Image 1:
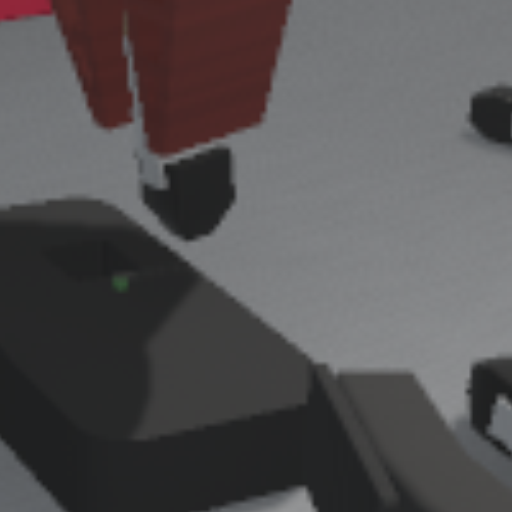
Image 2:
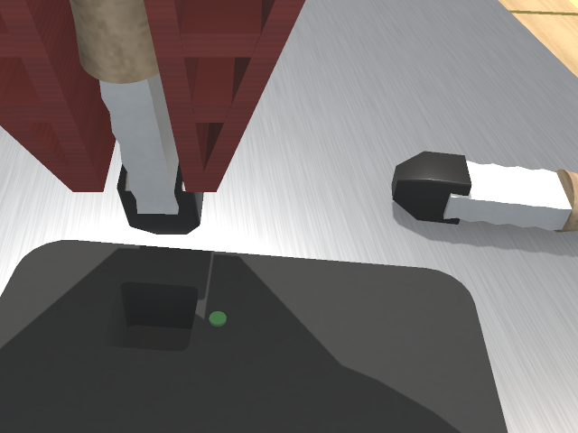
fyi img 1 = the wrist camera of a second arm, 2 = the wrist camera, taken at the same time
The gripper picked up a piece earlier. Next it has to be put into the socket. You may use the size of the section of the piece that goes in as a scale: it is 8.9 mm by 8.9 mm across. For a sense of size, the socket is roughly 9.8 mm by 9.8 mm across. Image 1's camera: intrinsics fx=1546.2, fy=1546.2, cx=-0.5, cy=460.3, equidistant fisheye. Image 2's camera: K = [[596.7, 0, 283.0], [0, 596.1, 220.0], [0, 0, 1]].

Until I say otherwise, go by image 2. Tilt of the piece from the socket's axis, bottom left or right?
Right
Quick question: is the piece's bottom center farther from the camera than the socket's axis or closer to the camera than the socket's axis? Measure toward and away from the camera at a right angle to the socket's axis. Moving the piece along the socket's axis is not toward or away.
Farther
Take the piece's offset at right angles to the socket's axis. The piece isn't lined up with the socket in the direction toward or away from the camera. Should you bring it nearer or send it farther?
Nearer
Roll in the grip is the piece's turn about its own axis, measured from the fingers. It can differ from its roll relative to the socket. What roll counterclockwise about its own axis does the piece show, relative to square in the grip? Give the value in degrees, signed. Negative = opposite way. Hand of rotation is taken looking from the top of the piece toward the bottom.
0
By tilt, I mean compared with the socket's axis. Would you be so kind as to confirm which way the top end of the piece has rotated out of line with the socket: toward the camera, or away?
Toward
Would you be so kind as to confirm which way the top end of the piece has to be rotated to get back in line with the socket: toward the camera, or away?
Away
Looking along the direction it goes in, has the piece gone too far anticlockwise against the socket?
Yes
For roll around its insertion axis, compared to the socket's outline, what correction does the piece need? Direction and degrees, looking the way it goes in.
Clockwise 3°
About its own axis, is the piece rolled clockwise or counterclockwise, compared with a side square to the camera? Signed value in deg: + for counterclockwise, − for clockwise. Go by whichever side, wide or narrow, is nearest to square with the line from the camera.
-17
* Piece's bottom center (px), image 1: (191, 231)
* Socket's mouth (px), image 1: (89, 259)
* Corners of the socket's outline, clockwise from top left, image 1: (36, 249), (105, 238), (143, 269), (73, 281)
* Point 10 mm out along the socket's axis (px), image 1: (95, 185)
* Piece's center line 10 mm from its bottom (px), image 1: (184, 160)
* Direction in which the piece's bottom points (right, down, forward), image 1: [0.15, 0.82, 0.56]
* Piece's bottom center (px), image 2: (173, 221)
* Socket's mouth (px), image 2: (152, 314)
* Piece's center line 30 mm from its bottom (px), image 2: (127, 29)
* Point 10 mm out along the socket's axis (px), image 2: (145, 254)
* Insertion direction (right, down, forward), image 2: [-0.07, 0.75, 0.66]
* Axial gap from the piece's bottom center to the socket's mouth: 1.5 mm
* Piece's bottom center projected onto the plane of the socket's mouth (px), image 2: (174, 230)
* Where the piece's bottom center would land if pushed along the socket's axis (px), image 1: (190, 242)
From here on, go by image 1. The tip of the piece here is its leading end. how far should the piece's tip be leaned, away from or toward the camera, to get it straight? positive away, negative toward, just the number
-3°
